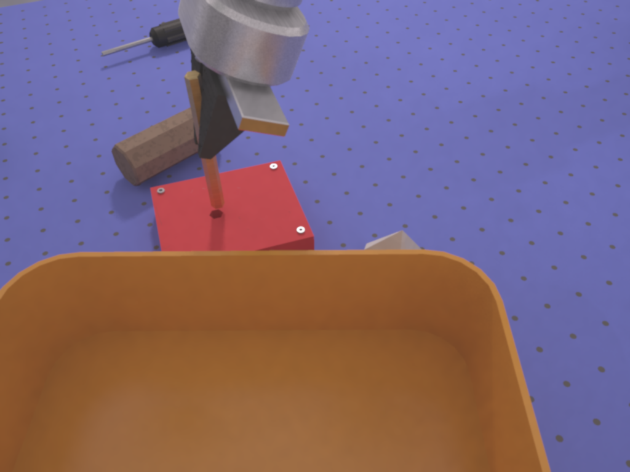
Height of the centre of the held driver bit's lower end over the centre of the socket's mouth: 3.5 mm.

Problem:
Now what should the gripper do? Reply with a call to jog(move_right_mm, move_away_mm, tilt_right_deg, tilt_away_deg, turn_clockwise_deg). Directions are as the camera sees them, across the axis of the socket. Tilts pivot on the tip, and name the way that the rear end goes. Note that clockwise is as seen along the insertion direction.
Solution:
jog(-1.8, -3.0, 0, 2, 0)
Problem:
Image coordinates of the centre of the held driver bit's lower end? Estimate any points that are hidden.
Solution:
(218, 204)
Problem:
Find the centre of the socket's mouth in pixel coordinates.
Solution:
(216, 213)
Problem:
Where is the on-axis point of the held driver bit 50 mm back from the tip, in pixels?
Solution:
(203, 130)
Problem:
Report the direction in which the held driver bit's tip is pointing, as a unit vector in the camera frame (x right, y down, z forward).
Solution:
[0.01, 0.66, 0.75]
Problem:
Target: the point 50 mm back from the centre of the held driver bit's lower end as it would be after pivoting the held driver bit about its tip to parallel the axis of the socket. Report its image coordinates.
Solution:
(203, 128)
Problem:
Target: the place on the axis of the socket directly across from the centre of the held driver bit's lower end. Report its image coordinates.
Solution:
(215, 209)
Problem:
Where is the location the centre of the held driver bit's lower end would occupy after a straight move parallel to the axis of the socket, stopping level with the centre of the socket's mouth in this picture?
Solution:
(218, 209)
